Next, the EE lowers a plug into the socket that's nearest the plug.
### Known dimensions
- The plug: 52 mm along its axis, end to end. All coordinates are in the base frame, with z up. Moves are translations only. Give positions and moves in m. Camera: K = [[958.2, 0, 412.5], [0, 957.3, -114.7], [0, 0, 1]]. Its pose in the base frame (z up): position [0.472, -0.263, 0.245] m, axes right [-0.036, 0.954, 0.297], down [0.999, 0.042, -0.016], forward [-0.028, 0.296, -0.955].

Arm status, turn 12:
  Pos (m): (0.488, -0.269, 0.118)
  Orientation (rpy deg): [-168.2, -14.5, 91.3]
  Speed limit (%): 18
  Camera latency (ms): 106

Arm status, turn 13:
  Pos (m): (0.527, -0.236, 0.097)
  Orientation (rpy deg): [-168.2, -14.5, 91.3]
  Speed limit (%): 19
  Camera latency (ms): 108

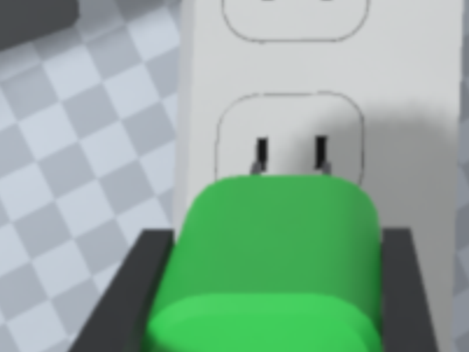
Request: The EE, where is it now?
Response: (0.527, -0.236, 0.097)
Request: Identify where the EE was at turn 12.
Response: (0.488, -0.269, 0.118)
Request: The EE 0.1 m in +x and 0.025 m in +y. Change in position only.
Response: (0.100, 0.025, 0.000)
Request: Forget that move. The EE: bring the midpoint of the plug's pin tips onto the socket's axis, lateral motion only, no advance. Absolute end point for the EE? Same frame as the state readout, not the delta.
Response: (0.531, -0.230, 0.097)
